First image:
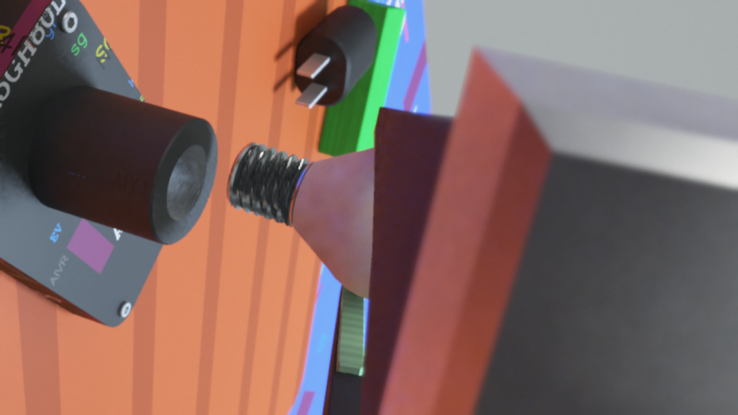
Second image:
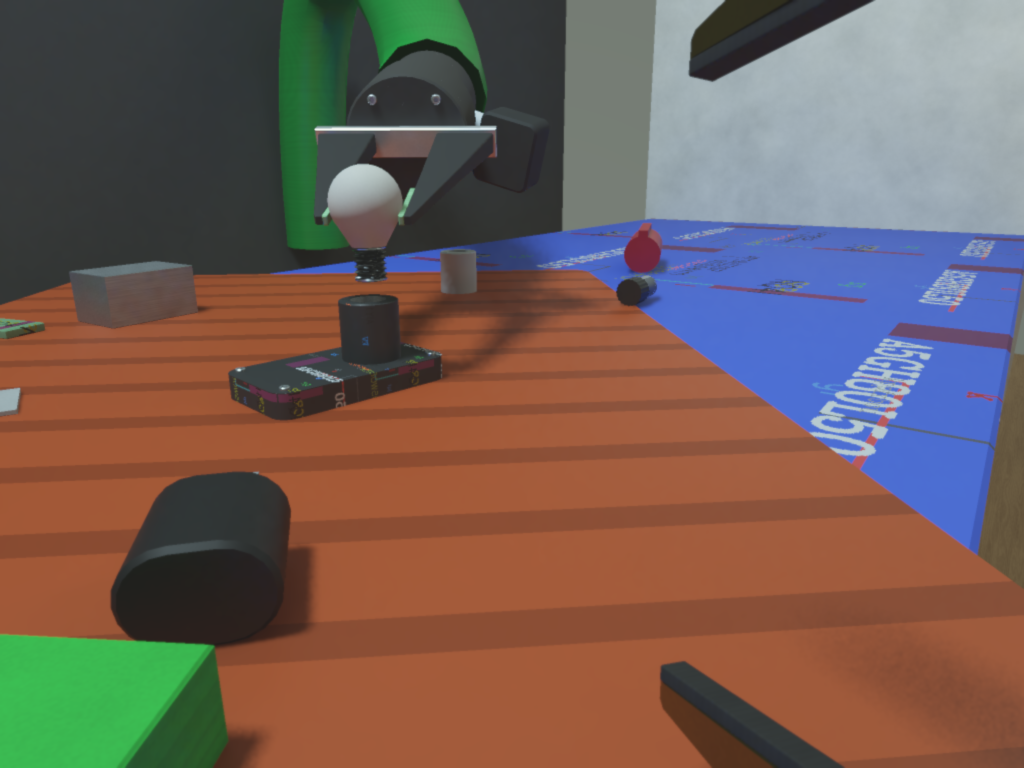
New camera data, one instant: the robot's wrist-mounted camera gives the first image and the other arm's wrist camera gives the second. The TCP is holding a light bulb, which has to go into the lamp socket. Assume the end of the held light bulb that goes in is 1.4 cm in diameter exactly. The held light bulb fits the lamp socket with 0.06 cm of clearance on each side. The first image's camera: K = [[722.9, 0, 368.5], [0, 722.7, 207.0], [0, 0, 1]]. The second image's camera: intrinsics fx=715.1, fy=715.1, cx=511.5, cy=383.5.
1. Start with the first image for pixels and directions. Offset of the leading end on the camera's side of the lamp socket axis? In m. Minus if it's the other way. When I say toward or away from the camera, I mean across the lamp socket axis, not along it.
-0.0034

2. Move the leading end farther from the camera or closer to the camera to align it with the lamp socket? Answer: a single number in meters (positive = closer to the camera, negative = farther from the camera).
0.0034

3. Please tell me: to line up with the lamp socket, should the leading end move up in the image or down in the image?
Down

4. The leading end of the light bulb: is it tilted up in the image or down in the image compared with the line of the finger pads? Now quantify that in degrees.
1° up

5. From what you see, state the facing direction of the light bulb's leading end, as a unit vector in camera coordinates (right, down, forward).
[-0.93, -0.30, 0.19]

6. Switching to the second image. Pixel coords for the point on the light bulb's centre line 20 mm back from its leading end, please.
(367, 231)

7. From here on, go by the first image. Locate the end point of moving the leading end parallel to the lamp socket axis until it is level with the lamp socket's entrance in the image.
(201, 162)

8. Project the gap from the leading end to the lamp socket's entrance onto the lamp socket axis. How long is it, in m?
0.0090 m

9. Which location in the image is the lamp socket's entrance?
(187, 182)

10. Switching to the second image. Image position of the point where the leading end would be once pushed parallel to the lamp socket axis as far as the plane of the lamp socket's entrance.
(372, 301)

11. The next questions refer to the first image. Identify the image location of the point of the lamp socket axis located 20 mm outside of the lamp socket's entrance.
(282, 211)

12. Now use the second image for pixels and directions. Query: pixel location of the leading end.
(371, 280)

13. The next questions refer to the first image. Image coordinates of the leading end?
(242, 174)

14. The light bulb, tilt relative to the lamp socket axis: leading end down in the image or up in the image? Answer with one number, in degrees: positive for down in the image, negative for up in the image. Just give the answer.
-2

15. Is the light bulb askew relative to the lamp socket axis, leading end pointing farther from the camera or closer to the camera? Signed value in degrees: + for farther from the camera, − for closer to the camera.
0

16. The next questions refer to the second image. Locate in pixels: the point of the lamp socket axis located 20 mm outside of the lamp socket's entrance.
(365, 252)

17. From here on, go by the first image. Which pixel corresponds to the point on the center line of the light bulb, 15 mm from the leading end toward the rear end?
(312, 197)

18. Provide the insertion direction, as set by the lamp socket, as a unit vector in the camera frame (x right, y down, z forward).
[-0.94, -0.28, 0.19]

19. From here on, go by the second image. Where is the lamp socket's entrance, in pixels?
(368, 299)
